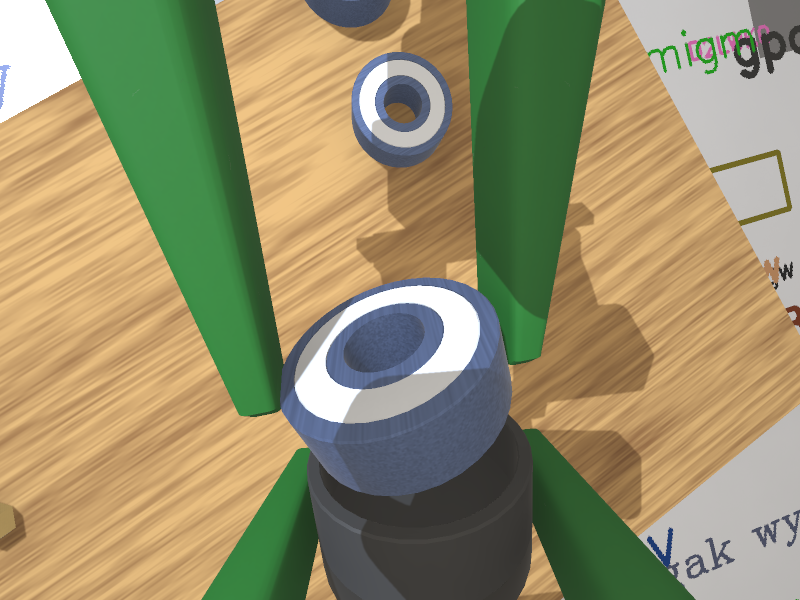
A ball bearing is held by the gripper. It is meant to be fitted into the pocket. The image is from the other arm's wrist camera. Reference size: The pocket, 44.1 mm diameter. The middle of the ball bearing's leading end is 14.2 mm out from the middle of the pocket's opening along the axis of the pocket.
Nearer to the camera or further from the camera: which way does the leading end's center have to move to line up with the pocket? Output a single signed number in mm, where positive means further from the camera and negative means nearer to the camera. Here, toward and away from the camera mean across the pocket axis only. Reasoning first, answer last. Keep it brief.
Leading end at (406, 391), pocket at (417, 441)
Gap along the axis ≈ 14.2 mm
Pushed straight in, it lands at (412, 448)
Its miss has a component of 6.0 px nearer to the camera
Scale that way ≈ 2.89 px/mm
Offset = 6.0 / 2.89 = 2.1 mm
Answer: 2.1

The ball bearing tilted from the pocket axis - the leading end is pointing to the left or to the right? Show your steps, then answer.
Leading end at (406, 391)
10 mm back along its center line: (391, 358)
If it were straight, that would be at (402, 348)
The difference has a component of 11.4 px to the left
At about 4.91 px/mm, that's 11.4 / 4.91 = 2.3 mm
Its back end leans asin(2.3 / 10) = 13° that way, so its leading end points to the right
Answer: right

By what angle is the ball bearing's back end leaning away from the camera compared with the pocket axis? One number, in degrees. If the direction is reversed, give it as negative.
-18
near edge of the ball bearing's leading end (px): (424, 490)
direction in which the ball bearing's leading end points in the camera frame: [0.31, 0.80, 0.52]
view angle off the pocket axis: 53 deg
